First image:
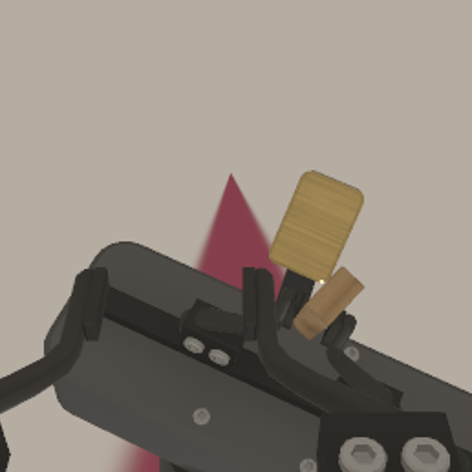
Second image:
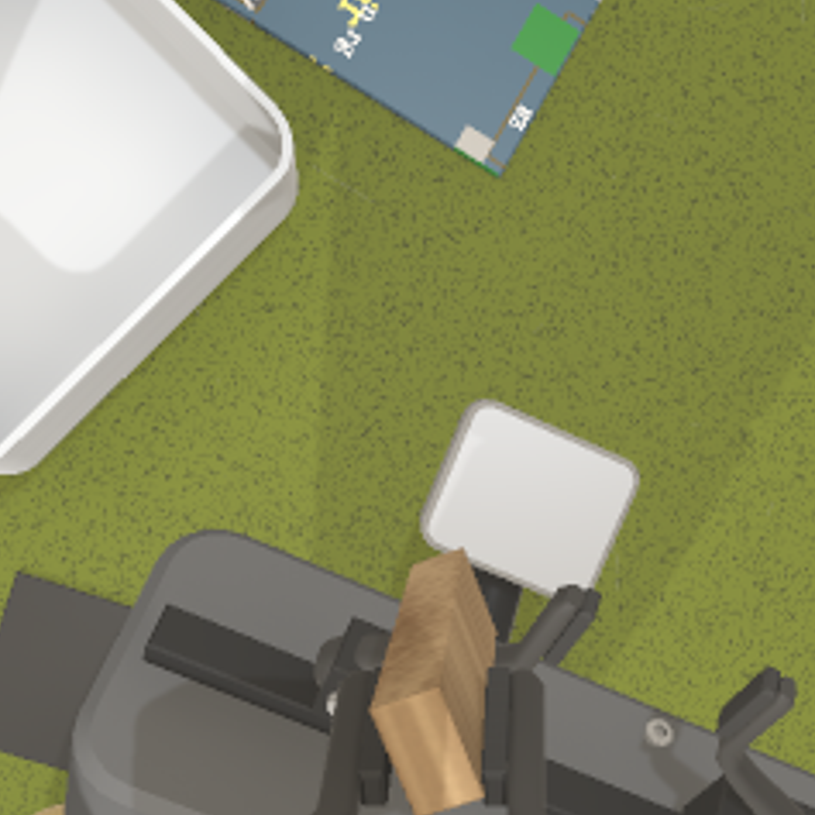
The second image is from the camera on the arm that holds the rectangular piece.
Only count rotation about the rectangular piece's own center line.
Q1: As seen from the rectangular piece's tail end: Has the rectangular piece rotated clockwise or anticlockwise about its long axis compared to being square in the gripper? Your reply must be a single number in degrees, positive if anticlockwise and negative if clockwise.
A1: 19
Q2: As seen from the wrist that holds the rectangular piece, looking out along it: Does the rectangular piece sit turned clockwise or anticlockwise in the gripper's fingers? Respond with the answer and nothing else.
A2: Anticlockwise
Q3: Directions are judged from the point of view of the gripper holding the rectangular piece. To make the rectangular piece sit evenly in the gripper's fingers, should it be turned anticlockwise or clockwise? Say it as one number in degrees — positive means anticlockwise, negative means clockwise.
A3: -19
